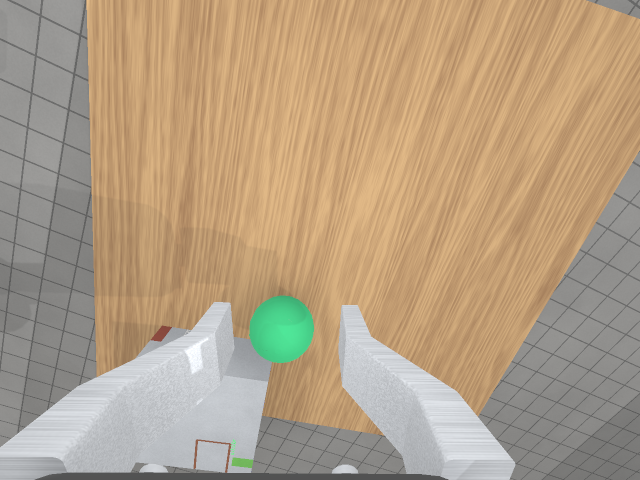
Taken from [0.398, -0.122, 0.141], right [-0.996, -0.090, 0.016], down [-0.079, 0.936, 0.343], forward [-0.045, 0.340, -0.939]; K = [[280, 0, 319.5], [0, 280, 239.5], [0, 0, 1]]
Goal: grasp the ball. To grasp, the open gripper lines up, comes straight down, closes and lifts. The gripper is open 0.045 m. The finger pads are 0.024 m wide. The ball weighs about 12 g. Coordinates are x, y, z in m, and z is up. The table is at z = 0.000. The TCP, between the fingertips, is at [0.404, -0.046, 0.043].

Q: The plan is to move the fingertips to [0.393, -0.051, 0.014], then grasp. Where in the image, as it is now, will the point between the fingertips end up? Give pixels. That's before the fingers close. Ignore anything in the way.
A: [313, 286]

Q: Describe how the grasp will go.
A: A finger hits the ball on the way in.

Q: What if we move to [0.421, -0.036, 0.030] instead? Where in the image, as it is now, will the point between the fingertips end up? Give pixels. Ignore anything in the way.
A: [251, 325]

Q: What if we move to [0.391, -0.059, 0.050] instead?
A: [320, 313]
